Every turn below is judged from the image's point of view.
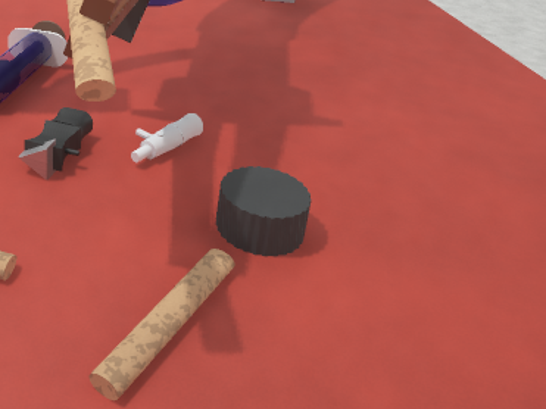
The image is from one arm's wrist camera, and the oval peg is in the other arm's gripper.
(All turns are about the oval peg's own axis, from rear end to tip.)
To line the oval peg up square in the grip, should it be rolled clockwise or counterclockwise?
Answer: clockwise
